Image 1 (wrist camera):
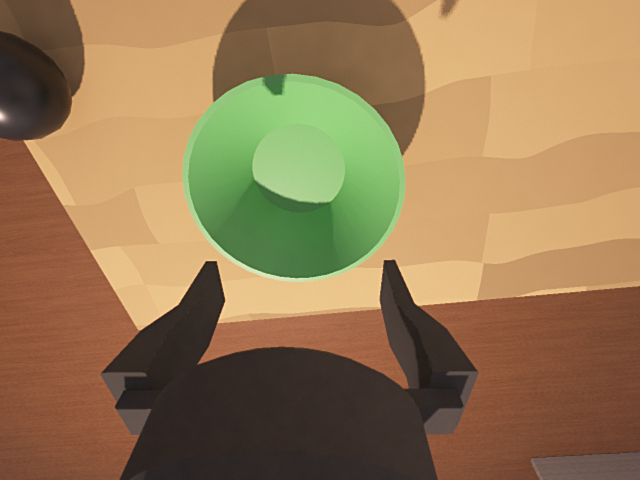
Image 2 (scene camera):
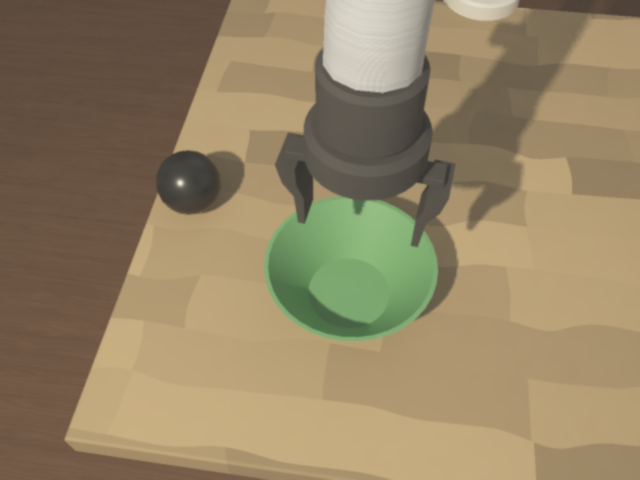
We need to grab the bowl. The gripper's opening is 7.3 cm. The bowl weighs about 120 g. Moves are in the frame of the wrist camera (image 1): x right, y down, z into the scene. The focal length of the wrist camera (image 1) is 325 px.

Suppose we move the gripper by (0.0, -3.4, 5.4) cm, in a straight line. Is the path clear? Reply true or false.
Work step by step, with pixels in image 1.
Path of the gripper's tip: (301, 281) to (306, 216)
Height above the table: 11.8 cm to 5.5 cm
Nothing is in the way.
Answer: true

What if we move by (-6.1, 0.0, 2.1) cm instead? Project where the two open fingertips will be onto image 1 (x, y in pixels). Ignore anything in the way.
(117, 276) and (257, 275)

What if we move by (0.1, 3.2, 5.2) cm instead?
(248, 321) and (366, 321)

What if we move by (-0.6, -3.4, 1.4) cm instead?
(218, 211) and (364, 209)
